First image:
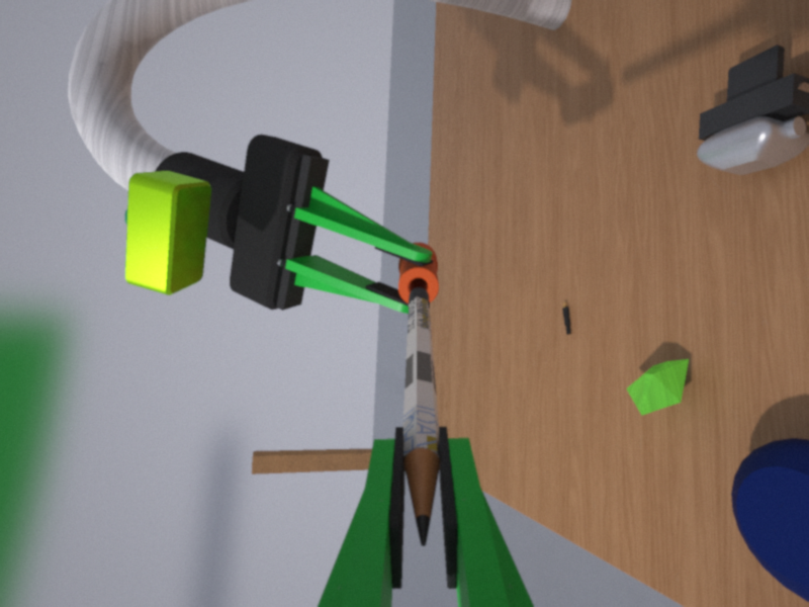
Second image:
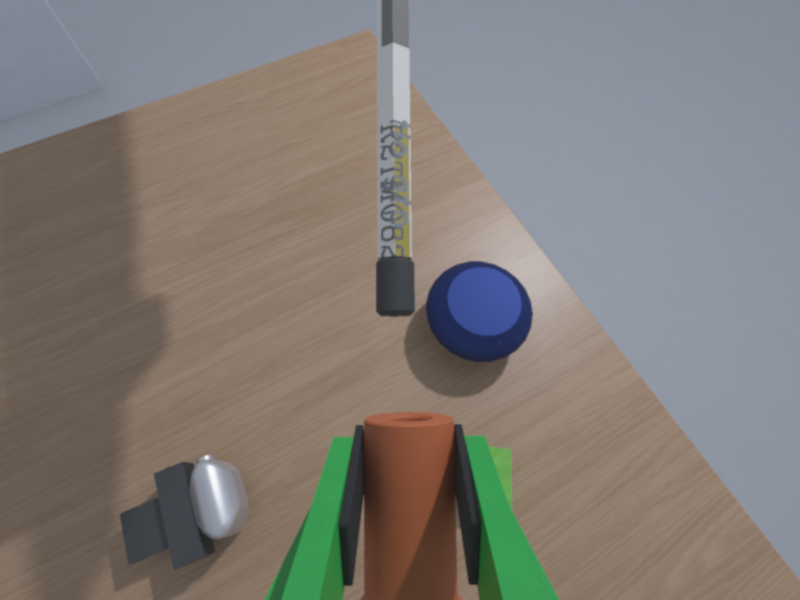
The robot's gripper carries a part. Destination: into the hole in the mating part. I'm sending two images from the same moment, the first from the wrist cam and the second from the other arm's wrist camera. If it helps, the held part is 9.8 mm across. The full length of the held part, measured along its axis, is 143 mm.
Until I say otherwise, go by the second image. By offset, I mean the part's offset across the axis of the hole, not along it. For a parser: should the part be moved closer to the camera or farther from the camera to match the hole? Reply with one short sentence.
It should be moved farther from the camera.

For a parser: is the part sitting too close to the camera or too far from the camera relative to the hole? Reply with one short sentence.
It is too close to the camera.

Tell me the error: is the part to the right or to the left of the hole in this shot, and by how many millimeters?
To the left, 3 millimeters
